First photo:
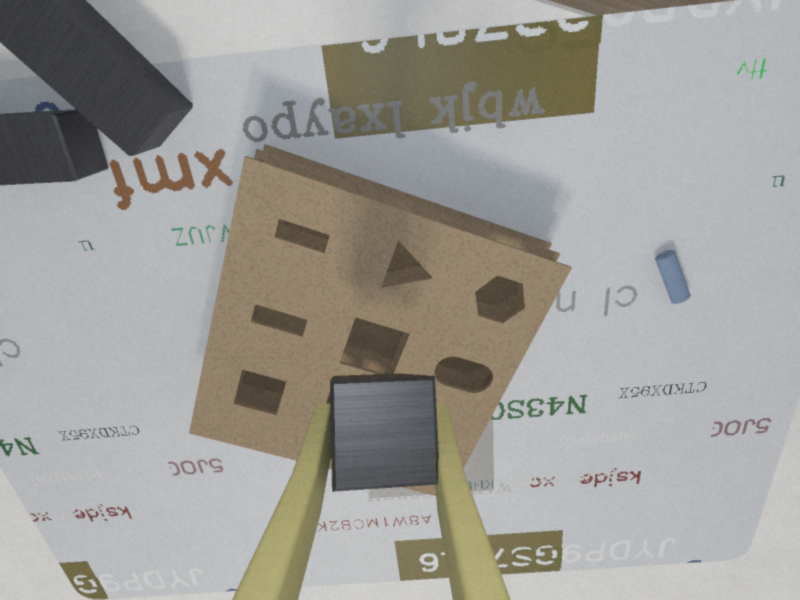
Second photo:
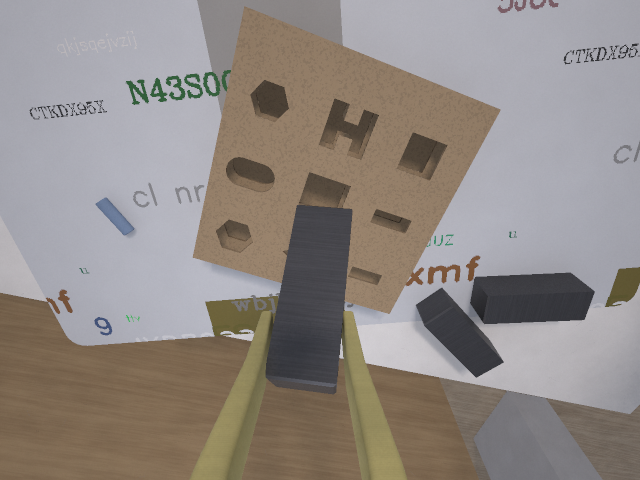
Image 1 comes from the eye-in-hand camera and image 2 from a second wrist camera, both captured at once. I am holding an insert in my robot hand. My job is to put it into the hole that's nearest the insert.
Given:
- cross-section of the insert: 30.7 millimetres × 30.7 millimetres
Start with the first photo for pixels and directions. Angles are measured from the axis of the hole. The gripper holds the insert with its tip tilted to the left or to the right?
The tip is tilted to the left.
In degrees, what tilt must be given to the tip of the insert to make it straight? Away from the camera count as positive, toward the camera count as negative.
-35°
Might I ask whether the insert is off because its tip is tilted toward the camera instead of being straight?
No
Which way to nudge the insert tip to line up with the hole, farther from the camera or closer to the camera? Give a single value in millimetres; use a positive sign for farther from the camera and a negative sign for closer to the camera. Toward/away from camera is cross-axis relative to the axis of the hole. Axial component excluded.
-3.0
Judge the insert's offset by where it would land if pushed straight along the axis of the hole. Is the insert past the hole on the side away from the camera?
Yes
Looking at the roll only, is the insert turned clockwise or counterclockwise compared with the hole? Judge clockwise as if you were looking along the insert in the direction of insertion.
Counterclockwise
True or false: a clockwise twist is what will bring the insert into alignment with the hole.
True
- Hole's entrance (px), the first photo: (374, 348)
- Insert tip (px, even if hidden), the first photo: (367, 407)
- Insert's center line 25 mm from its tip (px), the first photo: (370, 412)
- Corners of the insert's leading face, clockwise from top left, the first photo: (335, 378), (396, 375), (398, 437), (337, 440)
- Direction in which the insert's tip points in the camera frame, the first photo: [-0.12, 0.14, 0.98]
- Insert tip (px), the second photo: (325, 220)
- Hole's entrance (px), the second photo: (323, 199)
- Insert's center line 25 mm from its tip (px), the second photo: (320, 258)
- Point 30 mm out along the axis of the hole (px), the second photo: (323, 214)
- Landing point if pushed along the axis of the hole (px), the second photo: (324, 195)
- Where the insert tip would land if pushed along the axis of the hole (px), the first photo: (372, 353)
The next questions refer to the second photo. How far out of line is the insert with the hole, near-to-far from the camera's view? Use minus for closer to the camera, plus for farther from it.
-2.9 mm
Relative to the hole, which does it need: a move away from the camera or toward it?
away
